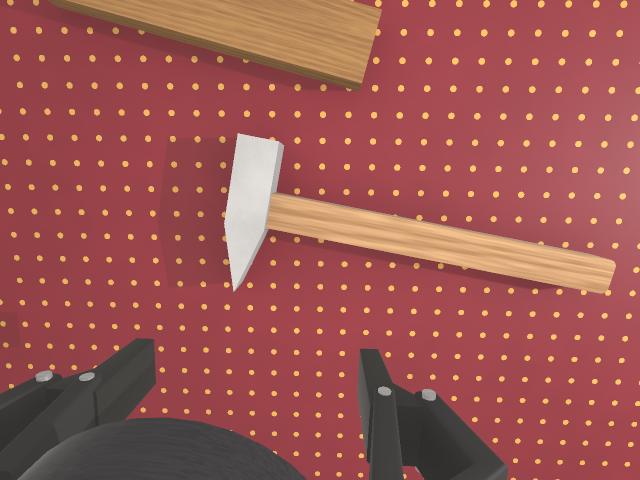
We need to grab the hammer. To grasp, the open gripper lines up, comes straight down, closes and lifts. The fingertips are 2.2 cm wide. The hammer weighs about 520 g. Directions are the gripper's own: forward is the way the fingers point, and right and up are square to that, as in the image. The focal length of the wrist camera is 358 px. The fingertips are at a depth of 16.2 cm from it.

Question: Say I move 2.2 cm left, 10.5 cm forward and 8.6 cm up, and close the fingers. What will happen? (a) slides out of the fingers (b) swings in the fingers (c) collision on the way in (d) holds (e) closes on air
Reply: d

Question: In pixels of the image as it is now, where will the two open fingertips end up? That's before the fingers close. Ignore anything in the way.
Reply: (191, 171) and (321, 176)

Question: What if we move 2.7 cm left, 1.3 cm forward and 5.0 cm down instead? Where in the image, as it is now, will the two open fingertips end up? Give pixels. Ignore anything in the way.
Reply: (118, 437) and (297, 446)

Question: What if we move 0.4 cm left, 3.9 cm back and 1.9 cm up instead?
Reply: (86, 366) and (360, 379)

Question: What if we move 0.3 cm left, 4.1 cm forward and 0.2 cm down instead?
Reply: (184, 328) and (347, 336)

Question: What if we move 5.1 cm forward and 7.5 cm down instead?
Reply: (198, 433) and (345, 440)
